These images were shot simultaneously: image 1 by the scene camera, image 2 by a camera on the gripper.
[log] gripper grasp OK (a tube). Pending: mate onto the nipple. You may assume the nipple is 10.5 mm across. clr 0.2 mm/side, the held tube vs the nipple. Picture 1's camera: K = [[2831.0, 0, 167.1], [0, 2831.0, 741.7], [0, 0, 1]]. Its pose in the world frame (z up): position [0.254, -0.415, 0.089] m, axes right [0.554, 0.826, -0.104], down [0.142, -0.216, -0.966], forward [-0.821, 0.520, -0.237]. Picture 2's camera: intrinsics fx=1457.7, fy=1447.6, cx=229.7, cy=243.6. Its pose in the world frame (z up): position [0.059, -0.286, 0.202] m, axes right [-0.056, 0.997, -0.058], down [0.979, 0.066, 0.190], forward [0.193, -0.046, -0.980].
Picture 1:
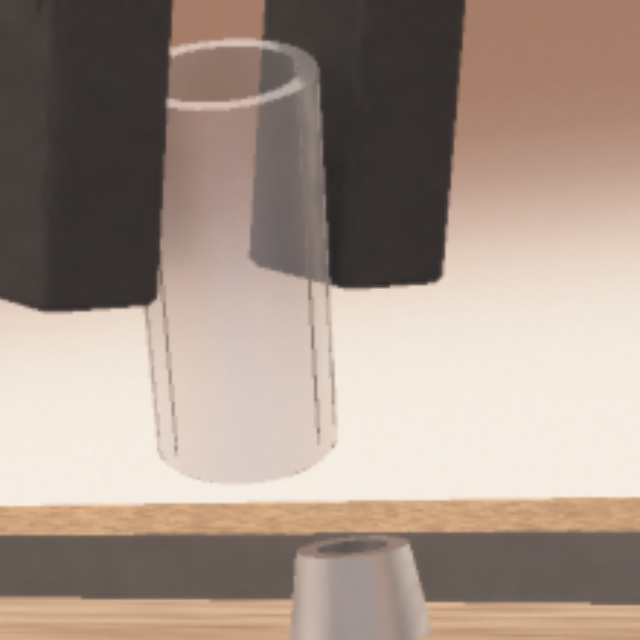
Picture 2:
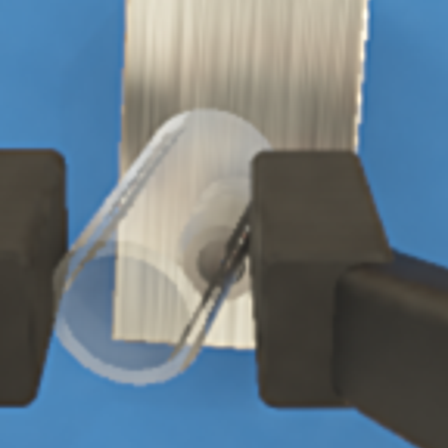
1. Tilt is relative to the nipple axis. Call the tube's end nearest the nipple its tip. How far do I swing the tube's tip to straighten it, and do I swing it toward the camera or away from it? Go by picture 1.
19°, toward the camera
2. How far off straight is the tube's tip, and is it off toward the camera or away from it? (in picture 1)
19°, away from the camera
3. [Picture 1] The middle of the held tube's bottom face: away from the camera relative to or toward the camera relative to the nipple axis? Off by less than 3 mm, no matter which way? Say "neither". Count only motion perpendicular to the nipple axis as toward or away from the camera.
away
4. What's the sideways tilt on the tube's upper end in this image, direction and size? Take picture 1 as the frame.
Right, 2°
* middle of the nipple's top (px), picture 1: (352, 546)
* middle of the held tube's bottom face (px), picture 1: (247, 443)
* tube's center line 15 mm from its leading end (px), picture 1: (234, 258)
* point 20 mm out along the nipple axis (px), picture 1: (327, 270)
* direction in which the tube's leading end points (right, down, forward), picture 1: [0.08, 0.83, 0.55]
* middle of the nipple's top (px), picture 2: (221, 263)
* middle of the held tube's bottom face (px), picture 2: (213, 171)
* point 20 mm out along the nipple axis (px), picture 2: (207, 308)
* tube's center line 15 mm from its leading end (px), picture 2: (172, 239)
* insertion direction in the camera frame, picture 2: [0.06, -0.19, 0.98]
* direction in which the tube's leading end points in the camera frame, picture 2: [0.24, -0.45, 0.86]
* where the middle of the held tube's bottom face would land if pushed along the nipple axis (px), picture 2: (218, 162)
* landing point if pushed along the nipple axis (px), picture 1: (256, 536)
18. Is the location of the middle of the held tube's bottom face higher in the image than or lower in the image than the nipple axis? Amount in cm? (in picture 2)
1.08 cm higher
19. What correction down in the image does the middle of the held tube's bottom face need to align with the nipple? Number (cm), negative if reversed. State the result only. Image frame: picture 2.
1.08
